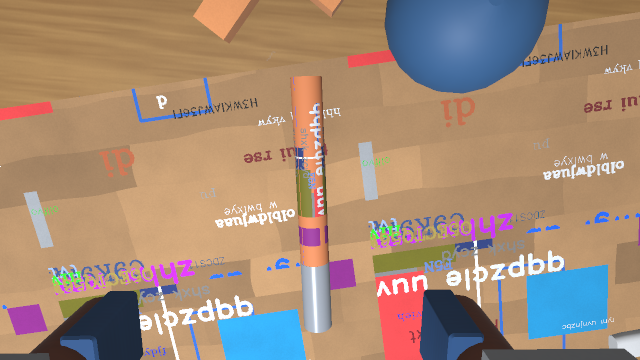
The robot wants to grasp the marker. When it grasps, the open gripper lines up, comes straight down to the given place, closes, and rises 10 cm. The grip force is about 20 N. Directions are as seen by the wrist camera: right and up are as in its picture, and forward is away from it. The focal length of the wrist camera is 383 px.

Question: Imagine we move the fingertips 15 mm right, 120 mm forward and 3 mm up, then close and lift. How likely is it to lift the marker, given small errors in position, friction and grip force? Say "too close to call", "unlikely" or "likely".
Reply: too close to call

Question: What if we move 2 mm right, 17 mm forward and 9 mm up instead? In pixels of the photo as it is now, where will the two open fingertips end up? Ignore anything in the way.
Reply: [178, 269] and [413, 268]

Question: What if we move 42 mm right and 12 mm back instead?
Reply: [318, 345] and [638, 343]

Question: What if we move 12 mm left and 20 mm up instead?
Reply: [90, 239] and [370, 239]

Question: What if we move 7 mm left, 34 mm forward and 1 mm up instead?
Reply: [168, 282] and [372, 281]
